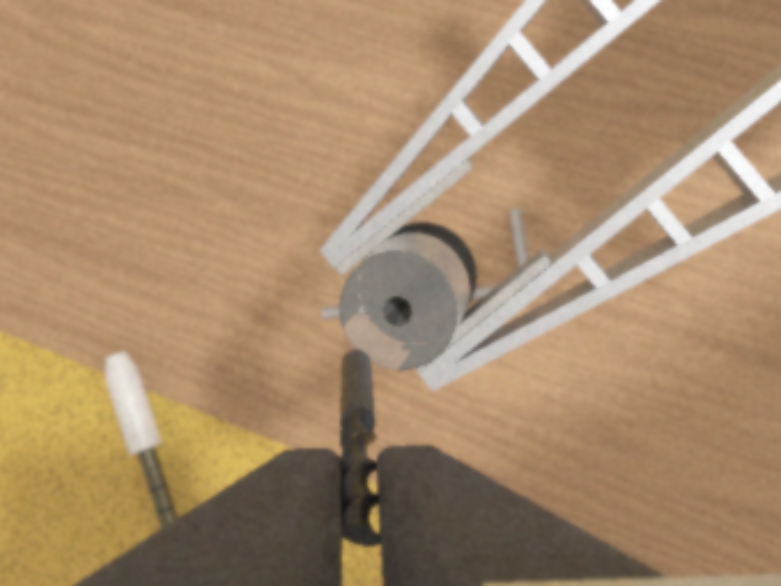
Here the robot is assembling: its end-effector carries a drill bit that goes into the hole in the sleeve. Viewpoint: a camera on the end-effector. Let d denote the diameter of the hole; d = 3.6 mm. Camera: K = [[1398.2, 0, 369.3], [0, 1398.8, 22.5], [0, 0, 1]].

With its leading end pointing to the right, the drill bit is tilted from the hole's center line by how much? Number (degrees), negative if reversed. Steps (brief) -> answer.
Leading end at (356, 363)
50 mm back along its center line: (360, 529)
If it were straight, that would be at (230, 533)
The difference has a component of 127.8 px to the right
At about 13.29 px/mm, that's 127.8 / 13.29 = 9.6 mm
Its tail end leans asin(9.6 / 50) = 11° that way, so its leading end points to the left
Answer: -11
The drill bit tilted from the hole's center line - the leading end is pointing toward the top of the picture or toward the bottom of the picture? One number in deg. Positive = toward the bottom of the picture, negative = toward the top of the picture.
1
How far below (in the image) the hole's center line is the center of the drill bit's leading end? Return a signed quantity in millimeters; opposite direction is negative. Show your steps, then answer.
Leading end at (356, 363), hole at (397, 311)
Gap along the axis ≈ 17.7 mm
Pushed straight in, it lands at (383, 327)
Its miss has a component of 16.6 px toward the bottom of the picture
Scale that way ≈ 8.23 px/mm
Offset = 16.6 / 8.23 = 2.0 mm
Answer: 2.0
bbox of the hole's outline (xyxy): [382, 296, 412, 326]
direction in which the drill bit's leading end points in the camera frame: [-0.02, 0.00, 1.00]
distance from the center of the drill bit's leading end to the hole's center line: 2.7 mm
